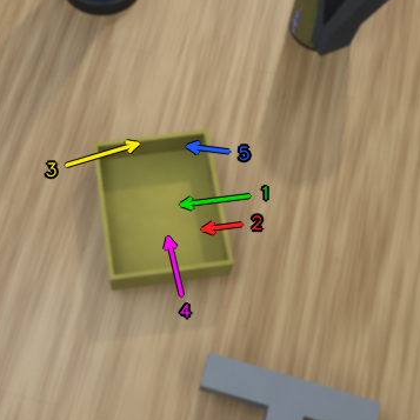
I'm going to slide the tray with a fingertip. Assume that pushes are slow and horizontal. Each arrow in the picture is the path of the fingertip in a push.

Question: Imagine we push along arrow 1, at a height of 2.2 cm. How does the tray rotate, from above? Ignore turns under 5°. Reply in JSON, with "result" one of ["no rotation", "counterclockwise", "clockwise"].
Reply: {"result": "no rotation"}
